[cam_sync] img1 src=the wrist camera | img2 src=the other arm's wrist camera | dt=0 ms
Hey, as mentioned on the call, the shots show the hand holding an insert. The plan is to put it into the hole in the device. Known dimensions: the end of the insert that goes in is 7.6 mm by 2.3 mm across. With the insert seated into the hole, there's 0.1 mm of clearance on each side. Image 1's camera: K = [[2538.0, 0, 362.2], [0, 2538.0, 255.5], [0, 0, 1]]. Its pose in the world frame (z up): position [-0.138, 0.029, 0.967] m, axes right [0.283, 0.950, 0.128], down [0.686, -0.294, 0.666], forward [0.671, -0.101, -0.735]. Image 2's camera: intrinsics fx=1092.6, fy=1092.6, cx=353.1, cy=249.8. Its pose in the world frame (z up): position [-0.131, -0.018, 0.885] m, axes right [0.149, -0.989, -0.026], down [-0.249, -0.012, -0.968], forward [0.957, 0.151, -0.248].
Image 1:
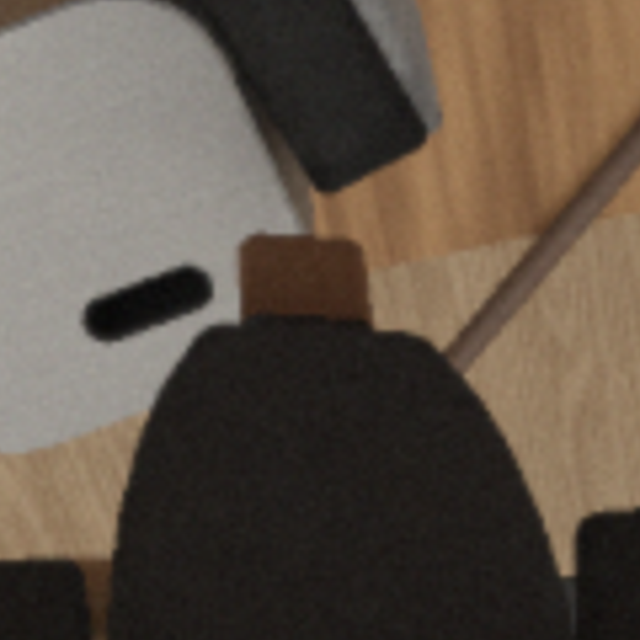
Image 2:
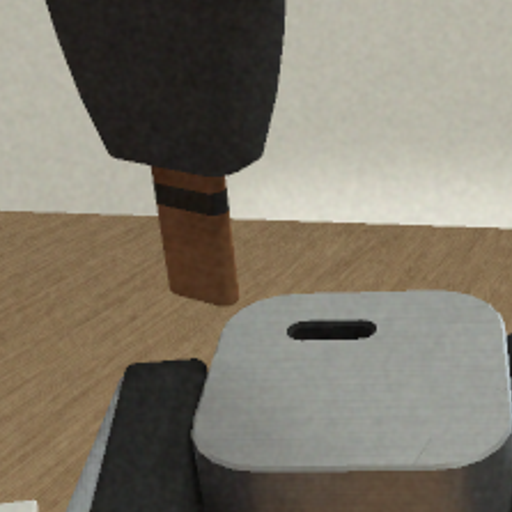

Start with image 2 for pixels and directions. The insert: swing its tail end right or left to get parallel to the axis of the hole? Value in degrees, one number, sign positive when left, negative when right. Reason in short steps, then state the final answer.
Tip at (204,295)
20 mm back along its center line: (175,86)
If it were straight, that would be at (172,89)
The difference has a component of 3.5 px right
At about 12.07 px/mm, that's 3.5 / 12.07 = 0.3 mm
Its tail end leans asin(0.3 / 20) = 1° that way, so its tip points left
Answer: 1

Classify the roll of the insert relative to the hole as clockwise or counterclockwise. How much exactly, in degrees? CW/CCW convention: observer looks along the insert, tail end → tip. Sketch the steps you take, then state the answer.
Across its tip, its midline runs from (173,286) to (237,303)
Matched to the hole, that would run from (164,295) to (244,294)
So it's rolled about 27° clockwise
Answer: 27 degrees clockwise

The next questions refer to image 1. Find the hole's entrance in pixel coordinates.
(147,304)

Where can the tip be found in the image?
(301,251)

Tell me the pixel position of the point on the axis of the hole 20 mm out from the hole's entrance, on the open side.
(142,481)

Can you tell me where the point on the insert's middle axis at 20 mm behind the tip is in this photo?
(318,443)

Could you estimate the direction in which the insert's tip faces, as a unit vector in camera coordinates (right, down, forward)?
[-0.07, -0.50, 0.86]

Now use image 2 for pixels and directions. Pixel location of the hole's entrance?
(331,329)

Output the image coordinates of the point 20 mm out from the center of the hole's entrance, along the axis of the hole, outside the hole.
(313,136)

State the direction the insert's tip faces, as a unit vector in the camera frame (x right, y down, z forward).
[0.06, 0.89, 0.45]

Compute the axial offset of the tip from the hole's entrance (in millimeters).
5.7

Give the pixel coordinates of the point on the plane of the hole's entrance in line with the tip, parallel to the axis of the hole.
(212,346)

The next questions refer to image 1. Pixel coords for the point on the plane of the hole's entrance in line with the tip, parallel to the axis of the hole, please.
(297,207)

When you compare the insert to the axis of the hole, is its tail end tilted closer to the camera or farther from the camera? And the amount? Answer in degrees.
2 degrees farther

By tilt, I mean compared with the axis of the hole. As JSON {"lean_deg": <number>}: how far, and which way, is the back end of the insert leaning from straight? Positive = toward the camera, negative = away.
{"lean_deg": -2}

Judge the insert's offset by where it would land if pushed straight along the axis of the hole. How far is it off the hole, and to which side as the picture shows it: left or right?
9.3 mm to the right

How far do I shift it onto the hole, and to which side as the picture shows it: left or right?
9.3 mm to the left
